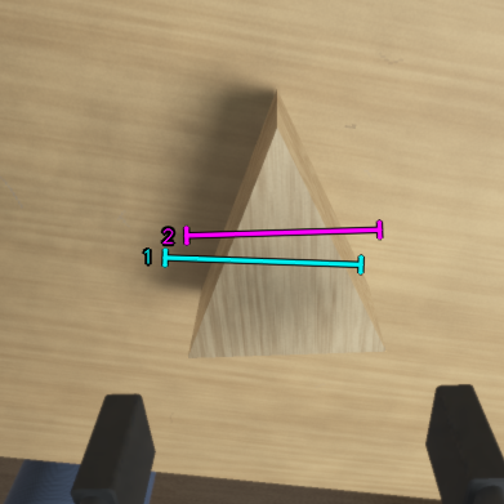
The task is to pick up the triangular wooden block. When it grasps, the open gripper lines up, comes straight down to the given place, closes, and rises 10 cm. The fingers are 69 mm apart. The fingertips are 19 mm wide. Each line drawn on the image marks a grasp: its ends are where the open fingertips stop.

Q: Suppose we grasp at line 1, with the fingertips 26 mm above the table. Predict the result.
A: A finger hits the triangular wooden block on the way in.
